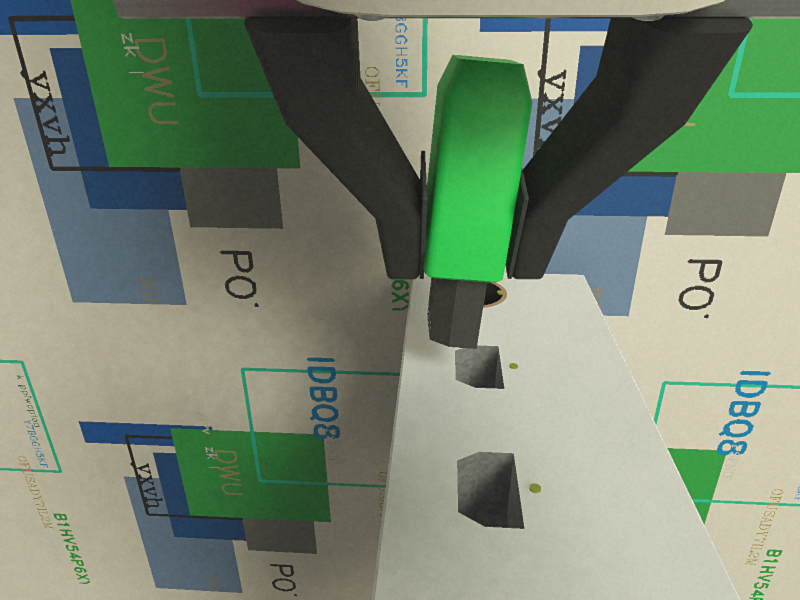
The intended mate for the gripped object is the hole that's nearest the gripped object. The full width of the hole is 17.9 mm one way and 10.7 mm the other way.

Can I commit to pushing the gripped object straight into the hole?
Not yet. Tilt the gripped object's tail end 4° left and 3° towards the camera, pivoting on its tip. Roll it 4° clockwise, as seen from its tail end. Shift the gripped object 6.8 mm right and 1.0 mm away from the camera. Then slide it straight in.
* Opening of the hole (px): [478, 365]
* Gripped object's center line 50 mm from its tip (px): [481, 96]
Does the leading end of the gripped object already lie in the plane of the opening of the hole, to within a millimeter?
No
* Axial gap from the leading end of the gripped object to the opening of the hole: 9.8 mm
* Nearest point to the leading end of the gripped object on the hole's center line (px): [480, 328]
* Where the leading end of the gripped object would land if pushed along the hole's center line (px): [448, 365]
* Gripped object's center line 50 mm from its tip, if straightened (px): [460, 96]
